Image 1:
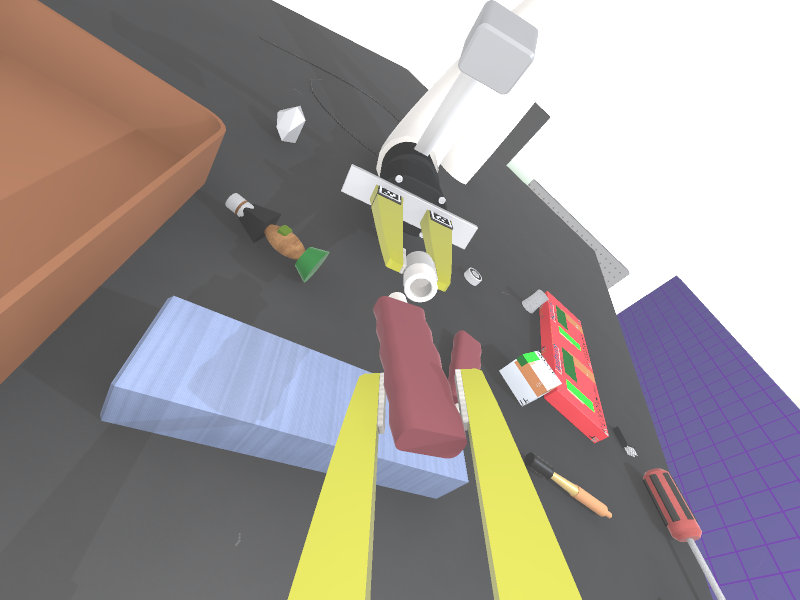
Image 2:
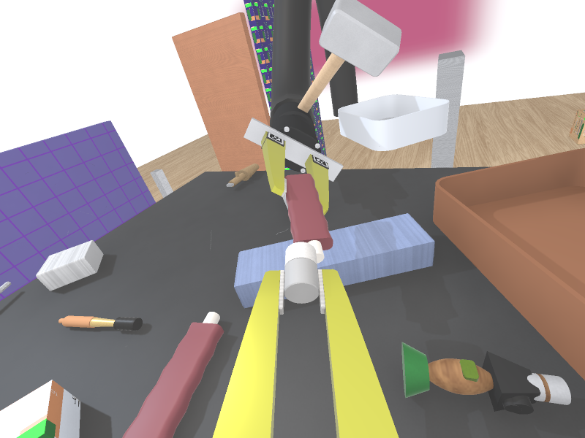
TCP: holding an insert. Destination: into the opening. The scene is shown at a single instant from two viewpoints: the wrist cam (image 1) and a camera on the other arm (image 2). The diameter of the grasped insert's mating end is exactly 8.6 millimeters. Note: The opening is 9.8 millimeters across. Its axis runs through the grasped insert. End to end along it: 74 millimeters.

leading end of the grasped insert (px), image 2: (316,258)
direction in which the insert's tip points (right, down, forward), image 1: [-0.16, -0.52, 0.84]
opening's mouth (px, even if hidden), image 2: (300,252)
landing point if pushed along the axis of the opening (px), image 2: (316,263)
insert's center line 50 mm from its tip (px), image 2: (302,199)

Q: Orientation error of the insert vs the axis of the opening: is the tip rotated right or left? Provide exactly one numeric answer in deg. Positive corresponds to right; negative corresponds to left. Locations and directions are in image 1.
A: -8
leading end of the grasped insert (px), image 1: (396,299)
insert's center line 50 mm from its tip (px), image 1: (416,380)
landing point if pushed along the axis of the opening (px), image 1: (396,296)
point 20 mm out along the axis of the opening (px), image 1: (423,314)
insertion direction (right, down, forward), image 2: [0.01, 0.62, -0.78]
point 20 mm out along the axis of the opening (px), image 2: (300,225)
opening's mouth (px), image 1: (420,288)

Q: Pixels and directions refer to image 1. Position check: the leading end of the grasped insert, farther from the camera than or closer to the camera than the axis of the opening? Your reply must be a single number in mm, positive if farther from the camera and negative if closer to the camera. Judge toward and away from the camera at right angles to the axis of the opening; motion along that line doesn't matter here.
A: 3

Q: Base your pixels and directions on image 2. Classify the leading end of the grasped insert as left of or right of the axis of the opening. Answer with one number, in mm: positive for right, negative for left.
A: 8

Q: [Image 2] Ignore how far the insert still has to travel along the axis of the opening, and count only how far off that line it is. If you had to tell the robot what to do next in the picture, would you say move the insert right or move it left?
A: I'd say move it left.
